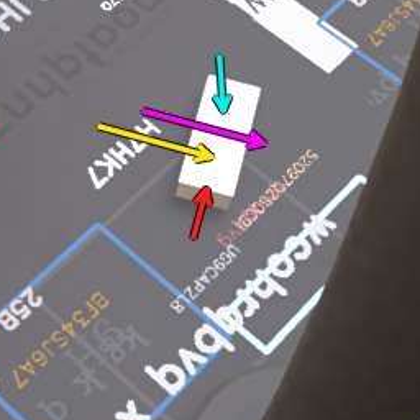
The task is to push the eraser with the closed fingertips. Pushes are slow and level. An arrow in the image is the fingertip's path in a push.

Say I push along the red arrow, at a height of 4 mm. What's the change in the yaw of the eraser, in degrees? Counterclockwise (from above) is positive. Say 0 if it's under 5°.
0
